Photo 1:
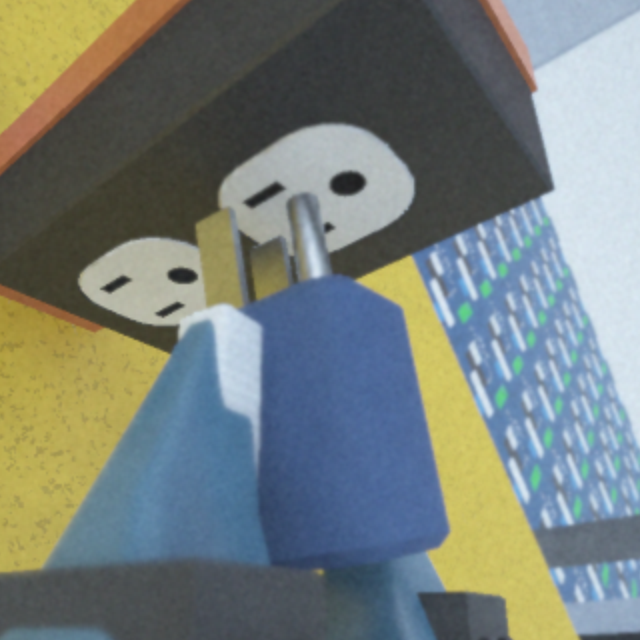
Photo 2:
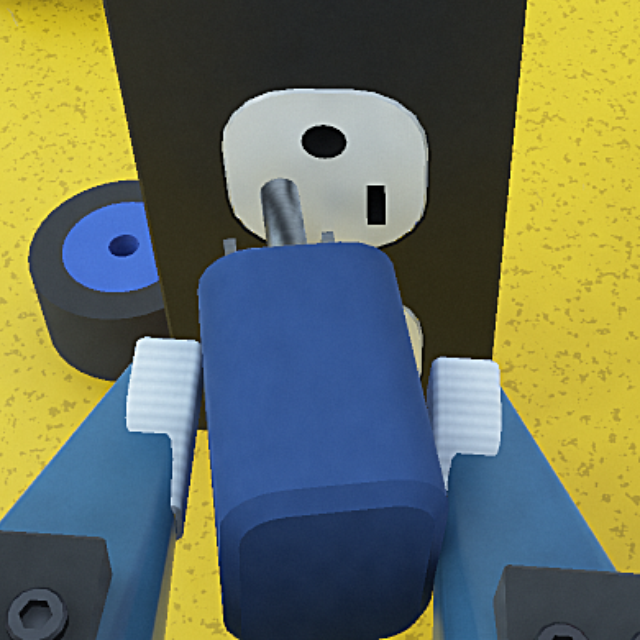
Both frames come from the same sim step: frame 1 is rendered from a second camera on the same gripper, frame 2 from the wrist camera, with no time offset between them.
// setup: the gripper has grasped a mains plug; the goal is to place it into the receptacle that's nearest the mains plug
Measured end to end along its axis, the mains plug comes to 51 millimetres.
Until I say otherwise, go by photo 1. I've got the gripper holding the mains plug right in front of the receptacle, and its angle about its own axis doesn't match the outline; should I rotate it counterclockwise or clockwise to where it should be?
Rotate it 4° counterclockwise.
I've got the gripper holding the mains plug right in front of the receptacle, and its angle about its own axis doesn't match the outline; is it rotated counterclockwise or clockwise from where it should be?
It's rotated 4° clockwise from where it should be.
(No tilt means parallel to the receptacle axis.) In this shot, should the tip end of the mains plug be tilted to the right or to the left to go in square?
It should be tilted to the right.
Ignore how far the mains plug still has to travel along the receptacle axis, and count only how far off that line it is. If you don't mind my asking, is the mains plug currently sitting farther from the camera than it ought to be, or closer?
closer
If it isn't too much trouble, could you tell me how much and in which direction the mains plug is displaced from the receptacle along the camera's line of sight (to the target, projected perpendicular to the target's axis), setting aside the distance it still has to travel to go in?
2 mm toward the camera
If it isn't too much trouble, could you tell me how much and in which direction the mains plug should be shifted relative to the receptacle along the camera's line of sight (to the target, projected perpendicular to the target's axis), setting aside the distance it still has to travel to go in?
2 mm away from the camera
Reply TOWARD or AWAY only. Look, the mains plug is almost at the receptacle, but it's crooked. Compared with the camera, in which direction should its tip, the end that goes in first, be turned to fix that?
AWAY
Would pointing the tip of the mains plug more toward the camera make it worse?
Yes
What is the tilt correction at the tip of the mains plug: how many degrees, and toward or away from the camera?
9° away from the camera
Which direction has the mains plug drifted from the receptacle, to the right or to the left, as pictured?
It has drifted to the left.
